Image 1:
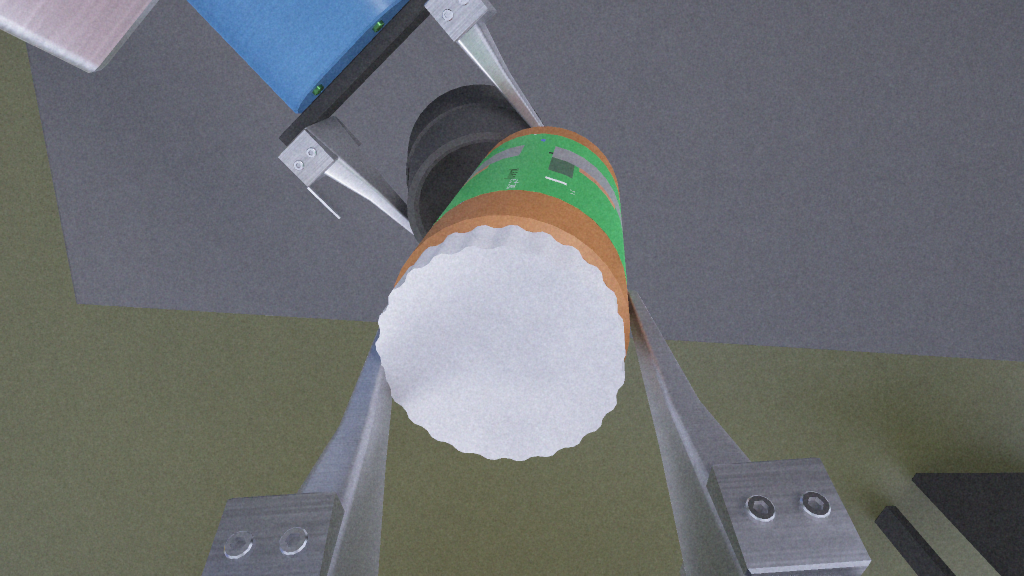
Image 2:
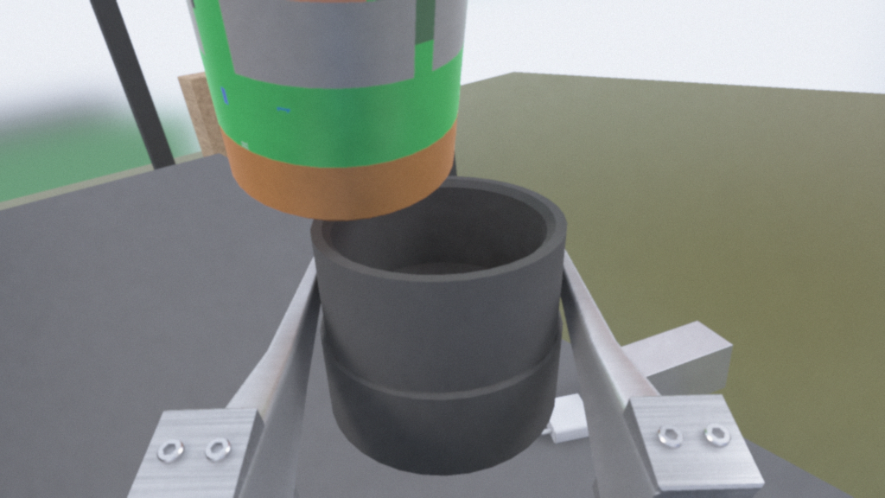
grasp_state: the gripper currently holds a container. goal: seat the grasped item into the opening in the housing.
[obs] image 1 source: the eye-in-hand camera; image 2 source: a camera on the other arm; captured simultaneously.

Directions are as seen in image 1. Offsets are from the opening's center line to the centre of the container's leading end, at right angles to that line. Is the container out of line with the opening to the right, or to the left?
right

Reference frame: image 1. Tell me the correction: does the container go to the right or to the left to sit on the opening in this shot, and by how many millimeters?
To the left, 24 millimeters

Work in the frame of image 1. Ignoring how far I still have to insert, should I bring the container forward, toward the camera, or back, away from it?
I should bring it back.

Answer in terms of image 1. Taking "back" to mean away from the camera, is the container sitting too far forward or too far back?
too far forward

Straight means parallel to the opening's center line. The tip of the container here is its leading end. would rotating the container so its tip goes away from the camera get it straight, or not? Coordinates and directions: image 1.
no

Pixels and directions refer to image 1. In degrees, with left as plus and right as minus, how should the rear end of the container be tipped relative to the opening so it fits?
-12°
